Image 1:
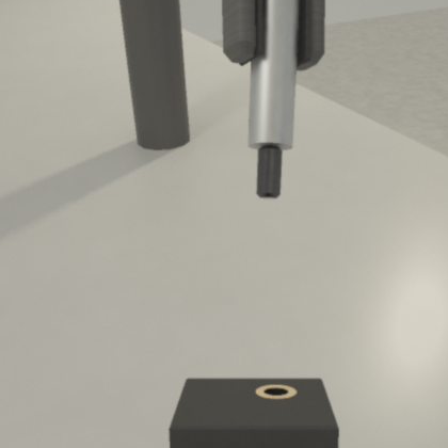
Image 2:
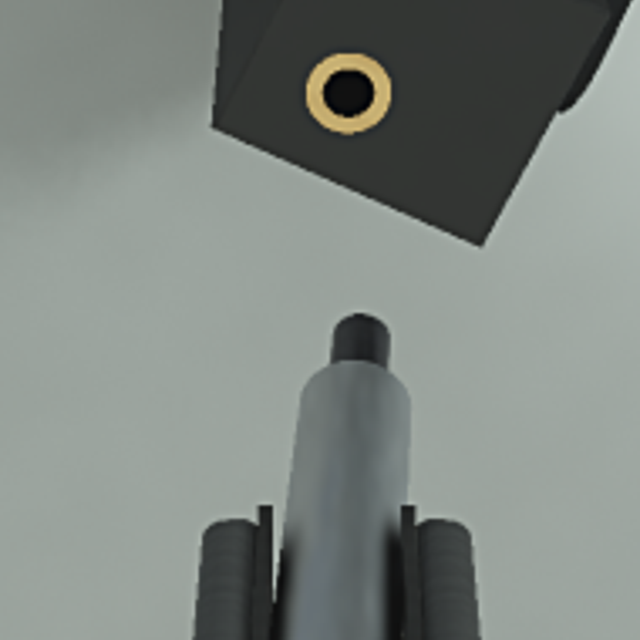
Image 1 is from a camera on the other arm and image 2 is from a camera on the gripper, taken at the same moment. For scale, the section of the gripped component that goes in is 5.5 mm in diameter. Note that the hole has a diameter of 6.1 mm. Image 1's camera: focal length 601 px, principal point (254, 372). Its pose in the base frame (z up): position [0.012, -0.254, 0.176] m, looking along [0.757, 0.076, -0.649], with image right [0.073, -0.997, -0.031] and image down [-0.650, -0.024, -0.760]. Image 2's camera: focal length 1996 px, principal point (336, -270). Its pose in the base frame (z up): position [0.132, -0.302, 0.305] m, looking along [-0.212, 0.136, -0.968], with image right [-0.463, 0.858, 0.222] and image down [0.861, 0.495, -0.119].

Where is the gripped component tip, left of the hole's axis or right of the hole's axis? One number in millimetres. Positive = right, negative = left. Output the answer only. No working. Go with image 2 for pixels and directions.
-0.3

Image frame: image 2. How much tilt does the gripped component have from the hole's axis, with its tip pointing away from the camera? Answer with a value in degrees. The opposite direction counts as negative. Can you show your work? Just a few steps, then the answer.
Tip at (362, 333)
30 mm back along its center line: (342, 559)
If it were straight, that would be at (375, 531)
The difference has a component of 28.1 px away from the camera
At about 11.12 px/mm, that's 28.1 / 11.12 = 2.5 mm
Its tail end leans asin(2.5 / 30) = 5° that way, so its tip points towards the camera
Answer: -5

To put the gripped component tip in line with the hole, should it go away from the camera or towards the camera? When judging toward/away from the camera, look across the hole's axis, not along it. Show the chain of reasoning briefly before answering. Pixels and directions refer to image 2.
Image 2: tip at (362, 333), hole at (348, 92)
Image 1: tip at (268, 198), hole at (276, 391)
Let g be the gap along the axis, d the offset away from image 2's camera, and s the offset to the right in image 2
s ≈ -0.3 mm
In image 2 it looks 22.2 mm out along the axis: 0.4 g + 0.92 d = 22.2
In image 1 it looks 43.5 mm out along the axis: 0.94 g + 0.28 d - 0.18 s = 43.5
Solving: g = 44.8 mm, d = 4.6 mm
Answer: towards

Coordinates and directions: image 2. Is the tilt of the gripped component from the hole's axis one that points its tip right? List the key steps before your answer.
Tip at (362, 333)
30 mm back along its center line: (342, 559)
If it were straight, that would be at (375, 531)
The difference has a component of 35.3 px left
At about 12.62 px/mm, that's 35.3 / 12.62 = 2.8 mm
Its tail end leans asin(2.8 / 30) = 5° that way, so its tip points right
Answer: yes
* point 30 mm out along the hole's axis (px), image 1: (277, 266)
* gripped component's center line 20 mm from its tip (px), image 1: (272, 103)
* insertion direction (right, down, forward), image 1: [0.00, 0.95, 0.30]
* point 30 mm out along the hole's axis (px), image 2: (357, 213)
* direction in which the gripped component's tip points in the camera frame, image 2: [0.06, -0.31, 0.95]
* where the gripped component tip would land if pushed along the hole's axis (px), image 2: (348, 132)
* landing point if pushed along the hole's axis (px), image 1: (266, 385)

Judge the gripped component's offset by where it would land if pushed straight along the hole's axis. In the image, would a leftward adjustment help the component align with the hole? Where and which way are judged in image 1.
No

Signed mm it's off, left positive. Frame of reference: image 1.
2.3 mm
